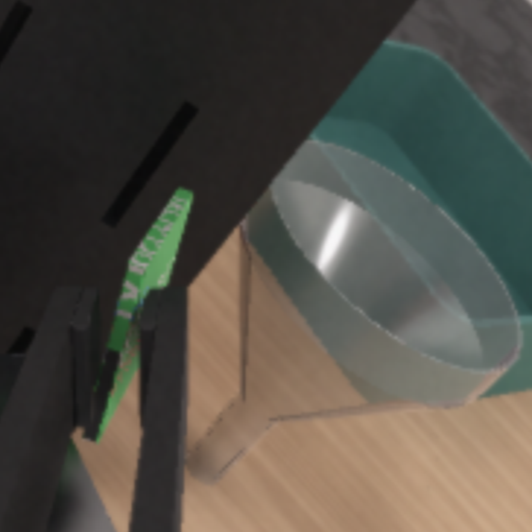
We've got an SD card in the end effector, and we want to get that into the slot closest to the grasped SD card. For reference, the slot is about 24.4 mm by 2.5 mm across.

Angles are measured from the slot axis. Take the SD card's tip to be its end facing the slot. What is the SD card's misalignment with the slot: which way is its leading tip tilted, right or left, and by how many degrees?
Right, 9 degrees
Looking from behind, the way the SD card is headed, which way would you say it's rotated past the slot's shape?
Counterclockwise.
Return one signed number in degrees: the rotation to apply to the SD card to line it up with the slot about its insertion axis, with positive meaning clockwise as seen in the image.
19
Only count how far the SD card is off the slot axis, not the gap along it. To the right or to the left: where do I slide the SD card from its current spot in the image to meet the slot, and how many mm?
To the left, 4.4 mm
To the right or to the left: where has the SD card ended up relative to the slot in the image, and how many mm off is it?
To the right, 4.4 mm
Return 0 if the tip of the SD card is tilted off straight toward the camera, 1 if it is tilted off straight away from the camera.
1
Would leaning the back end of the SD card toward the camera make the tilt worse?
Yes
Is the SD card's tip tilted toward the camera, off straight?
No.
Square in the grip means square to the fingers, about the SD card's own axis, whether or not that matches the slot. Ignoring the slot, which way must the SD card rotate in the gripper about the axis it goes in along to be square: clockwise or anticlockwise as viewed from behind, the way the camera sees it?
anticlockwise
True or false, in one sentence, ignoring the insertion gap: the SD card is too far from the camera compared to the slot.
True, it is too far from the camera.
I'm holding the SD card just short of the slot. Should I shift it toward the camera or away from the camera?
I should shift it toward the camera.
